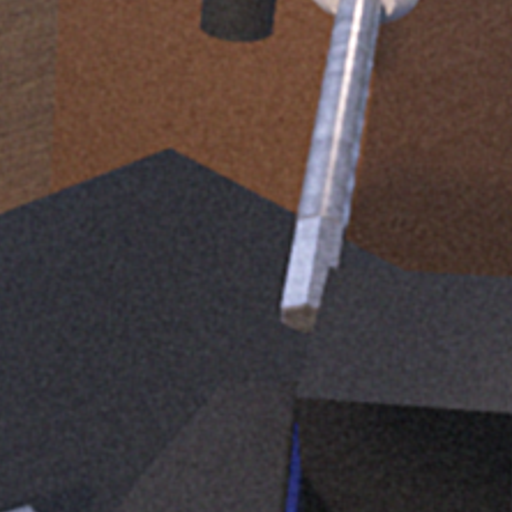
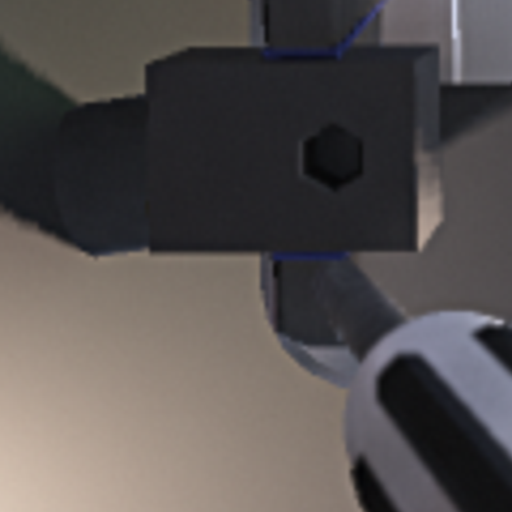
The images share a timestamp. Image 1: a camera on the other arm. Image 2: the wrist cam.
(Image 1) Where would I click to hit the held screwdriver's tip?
(305, 320)
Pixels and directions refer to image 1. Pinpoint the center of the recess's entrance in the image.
(422, 339)
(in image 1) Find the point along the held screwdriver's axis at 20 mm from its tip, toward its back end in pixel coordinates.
(334, 150)
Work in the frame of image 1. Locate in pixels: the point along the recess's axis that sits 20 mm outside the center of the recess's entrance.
(439, 211)
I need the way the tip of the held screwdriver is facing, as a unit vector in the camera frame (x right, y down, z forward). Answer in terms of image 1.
[-0.11, 0.68, -0.72]
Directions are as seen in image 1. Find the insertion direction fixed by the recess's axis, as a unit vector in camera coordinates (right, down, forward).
[-0.13, 0.41, -0.90]
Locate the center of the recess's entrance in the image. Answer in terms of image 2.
(330, 157)
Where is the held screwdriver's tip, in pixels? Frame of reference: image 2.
(337, 284)
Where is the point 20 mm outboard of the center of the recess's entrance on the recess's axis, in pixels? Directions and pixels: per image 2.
(284, 195)
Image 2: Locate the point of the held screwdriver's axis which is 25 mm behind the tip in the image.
(390, 347)
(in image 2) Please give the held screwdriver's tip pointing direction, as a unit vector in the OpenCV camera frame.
[-0.30, -0.02, 0.95]
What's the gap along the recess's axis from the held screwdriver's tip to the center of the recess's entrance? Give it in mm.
1 mm
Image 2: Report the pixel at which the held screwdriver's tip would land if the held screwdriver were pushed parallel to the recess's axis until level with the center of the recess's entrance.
(339, 282)
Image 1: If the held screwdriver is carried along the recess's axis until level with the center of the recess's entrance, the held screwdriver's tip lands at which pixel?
(303, 326)
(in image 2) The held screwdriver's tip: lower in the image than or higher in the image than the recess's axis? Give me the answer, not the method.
lower
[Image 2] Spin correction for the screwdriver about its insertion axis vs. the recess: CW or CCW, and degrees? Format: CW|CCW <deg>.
CCW 23
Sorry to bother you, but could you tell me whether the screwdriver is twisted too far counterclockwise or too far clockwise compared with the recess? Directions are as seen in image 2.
Clockwise
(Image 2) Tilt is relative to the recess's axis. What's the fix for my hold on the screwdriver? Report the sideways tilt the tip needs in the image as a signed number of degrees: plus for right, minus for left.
19°
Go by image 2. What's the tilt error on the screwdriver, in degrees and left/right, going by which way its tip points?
19° left
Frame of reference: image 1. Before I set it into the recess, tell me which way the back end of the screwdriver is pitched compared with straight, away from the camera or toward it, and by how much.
Toward the camera by 19°
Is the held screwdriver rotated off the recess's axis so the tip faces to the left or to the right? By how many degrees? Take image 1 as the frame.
3° right
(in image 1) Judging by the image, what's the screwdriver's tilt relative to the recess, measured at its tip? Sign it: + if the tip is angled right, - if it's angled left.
3°
